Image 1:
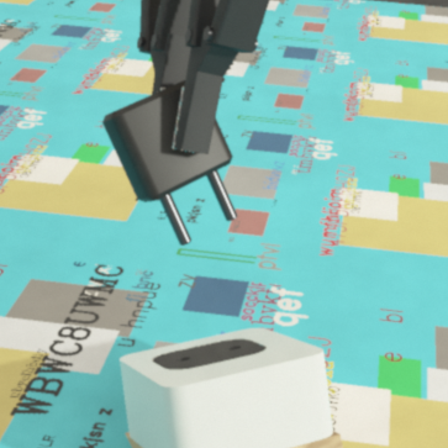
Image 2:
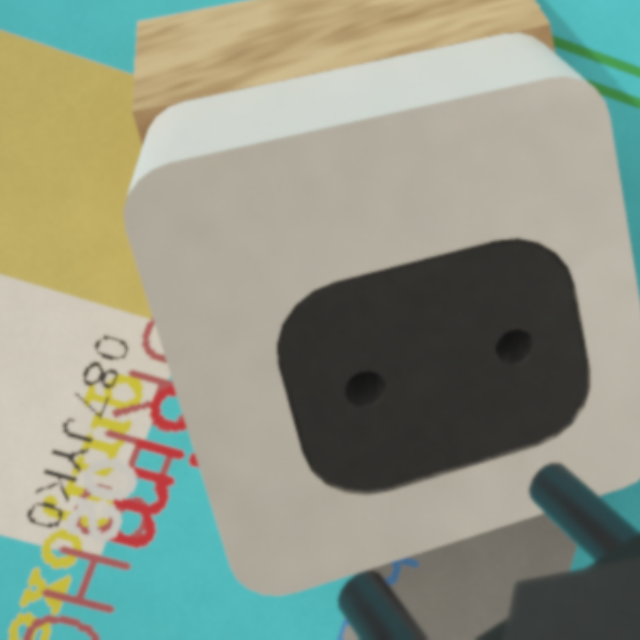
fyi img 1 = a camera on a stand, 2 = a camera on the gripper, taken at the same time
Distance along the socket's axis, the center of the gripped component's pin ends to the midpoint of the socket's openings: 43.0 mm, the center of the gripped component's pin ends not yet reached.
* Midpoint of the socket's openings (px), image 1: (208, 353)
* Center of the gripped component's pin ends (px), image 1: (209, 231)
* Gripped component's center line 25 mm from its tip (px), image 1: (179, 165)
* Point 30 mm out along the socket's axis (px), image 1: (198, 268)
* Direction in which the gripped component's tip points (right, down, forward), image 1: [0.40, 0.91, 0.13]
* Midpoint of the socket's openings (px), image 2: (441, 367)
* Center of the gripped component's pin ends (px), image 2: (457, 533)
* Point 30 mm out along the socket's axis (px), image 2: (483, 498)
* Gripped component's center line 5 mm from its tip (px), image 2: (483, 562)
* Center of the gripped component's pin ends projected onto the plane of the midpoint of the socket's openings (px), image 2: (402, 333)
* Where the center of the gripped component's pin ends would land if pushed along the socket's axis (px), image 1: (224, 354)
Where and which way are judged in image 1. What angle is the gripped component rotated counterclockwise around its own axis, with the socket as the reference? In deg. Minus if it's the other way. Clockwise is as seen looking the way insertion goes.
3
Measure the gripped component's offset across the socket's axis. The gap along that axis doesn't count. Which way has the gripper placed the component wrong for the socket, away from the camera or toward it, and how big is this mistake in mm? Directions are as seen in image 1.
Toward the camera, 4.5 mm.
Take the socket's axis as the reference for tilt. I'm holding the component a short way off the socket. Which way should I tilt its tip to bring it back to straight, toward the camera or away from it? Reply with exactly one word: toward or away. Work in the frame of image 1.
toward
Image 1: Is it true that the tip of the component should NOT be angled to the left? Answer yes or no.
no
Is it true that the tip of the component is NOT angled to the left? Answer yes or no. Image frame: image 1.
yes
